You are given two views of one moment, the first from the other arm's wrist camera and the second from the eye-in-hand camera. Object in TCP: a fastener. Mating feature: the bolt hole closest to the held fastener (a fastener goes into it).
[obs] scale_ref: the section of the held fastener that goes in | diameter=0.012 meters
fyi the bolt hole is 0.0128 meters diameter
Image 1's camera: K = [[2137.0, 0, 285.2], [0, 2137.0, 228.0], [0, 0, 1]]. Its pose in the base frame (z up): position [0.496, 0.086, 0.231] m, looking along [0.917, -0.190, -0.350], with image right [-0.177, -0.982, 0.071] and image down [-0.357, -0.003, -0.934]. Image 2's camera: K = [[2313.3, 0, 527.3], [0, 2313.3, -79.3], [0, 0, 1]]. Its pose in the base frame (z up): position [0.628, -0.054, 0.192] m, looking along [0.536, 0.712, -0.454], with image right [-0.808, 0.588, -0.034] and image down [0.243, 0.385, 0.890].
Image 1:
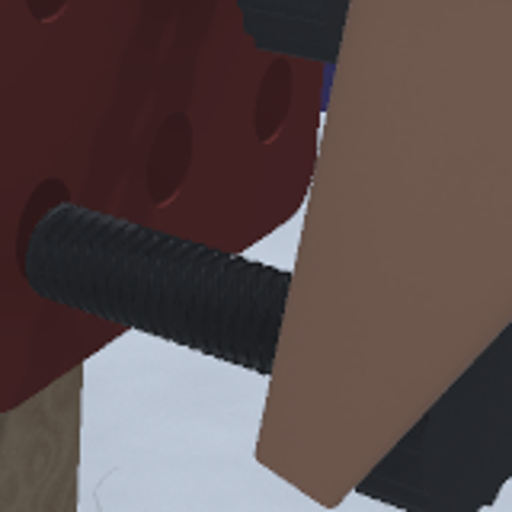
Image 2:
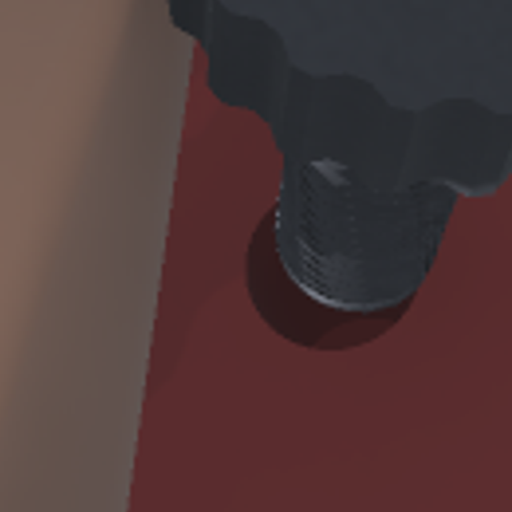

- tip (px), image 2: [356, 234]
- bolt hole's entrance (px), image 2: [333, 263]
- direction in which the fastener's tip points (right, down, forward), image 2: [-0.15, 0.44, 0.88]
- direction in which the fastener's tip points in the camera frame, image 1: [-0.82, -0.25, 0.51]
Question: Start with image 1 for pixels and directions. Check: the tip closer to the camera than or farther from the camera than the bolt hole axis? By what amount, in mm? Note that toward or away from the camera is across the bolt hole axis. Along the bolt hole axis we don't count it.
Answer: 1.1 mm closer
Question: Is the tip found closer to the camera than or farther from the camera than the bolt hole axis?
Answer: closer
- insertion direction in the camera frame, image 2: [0.02, 0.45, 0.89]
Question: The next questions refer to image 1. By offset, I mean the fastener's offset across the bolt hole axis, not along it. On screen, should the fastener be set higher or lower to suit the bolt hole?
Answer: higher
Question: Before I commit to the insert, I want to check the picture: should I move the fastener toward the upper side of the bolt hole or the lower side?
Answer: Move it toward the upper side in the picture.
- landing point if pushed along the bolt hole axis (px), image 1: [36, 244]
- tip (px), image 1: [55, 249]
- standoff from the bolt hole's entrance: 2.7 mm
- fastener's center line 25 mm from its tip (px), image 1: [226, 306]
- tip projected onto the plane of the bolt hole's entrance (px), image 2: [359, 246]
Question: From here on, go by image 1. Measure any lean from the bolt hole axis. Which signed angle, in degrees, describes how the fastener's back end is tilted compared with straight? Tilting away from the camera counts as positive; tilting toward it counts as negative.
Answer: -9°
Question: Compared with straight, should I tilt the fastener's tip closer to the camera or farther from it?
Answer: Closer to the camera.
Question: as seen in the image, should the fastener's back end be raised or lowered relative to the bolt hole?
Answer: it should be raised.
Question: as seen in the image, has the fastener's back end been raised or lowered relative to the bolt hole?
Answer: it's been lowered.
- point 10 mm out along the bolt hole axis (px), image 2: [320, 216]
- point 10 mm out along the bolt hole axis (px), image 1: [117, 247]
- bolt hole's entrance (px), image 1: [44, 229]
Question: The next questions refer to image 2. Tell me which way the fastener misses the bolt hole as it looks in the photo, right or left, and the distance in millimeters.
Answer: Right, 2.1 millimeters
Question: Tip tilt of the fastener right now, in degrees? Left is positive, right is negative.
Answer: +9°
